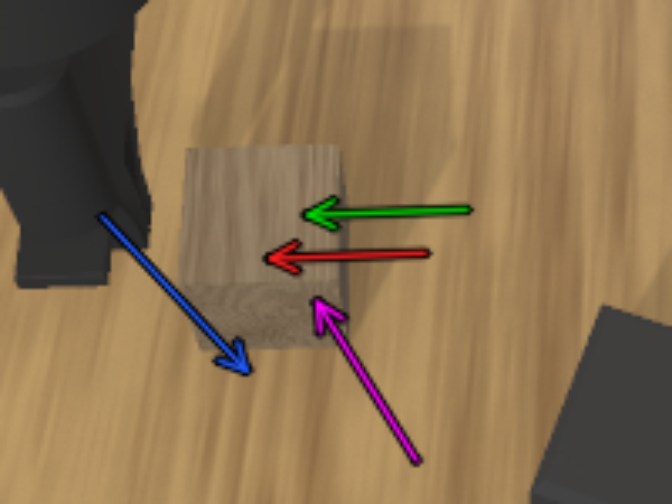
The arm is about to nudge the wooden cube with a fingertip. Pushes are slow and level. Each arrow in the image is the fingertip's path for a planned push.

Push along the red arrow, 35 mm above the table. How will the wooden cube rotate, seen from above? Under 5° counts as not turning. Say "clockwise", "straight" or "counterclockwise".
clockwise
